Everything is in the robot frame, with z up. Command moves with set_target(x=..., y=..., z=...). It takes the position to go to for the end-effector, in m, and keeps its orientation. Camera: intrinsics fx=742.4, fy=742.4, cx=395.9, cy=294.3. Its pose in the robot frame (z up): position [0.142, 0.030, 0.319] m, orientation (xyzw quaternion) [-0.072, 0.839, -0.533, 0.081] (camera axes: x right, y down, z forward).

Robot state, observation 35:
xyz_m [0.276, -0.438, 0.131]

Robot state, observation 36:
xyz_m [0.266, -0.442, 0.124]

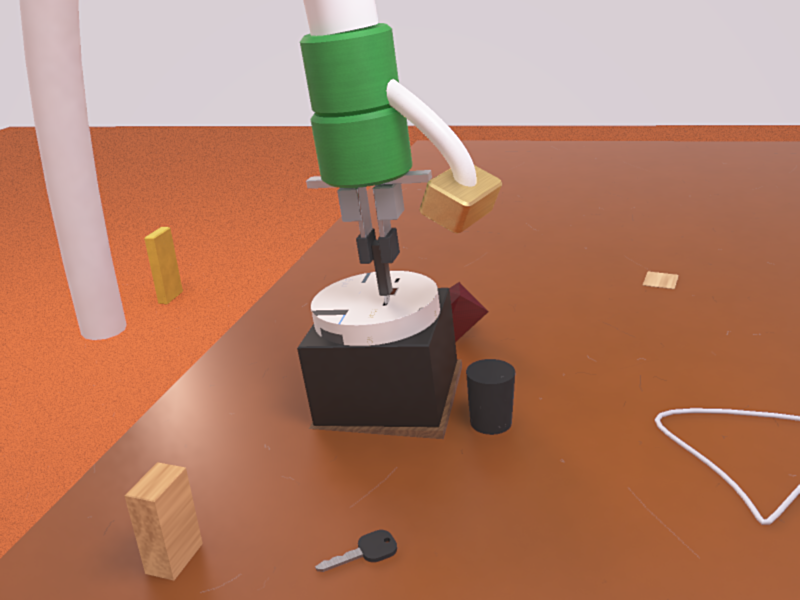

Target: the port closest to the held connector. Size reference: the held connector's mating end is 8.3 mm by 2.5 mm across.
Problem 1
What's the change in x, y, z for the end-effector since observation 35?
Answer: [-0.010, -0.004, -0.007]
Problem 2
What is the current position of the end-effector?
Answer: [0.266, -0.442, 0.124]
